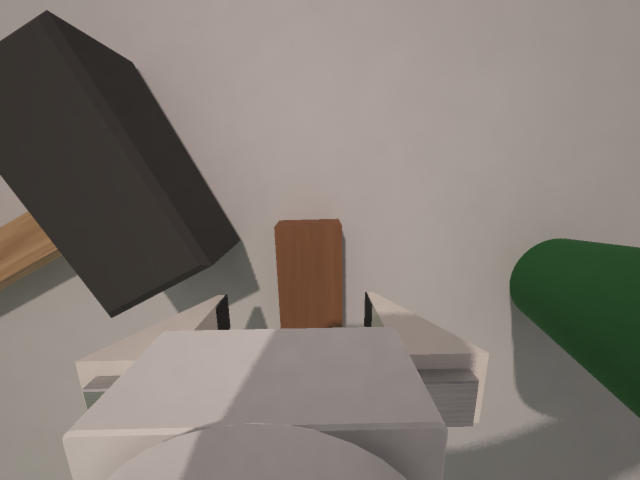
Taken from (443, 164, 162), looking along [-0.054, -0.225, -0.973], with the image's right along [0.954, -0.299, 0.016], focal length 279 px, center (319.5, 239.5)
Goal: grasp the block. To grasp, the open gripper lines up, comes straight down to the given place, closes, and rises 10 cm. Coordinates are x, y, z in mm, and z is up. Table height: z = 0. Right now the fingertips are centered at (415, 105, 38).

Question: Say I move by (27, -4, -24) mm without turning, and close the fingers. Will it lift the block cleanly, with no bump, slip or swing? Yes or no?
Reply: No
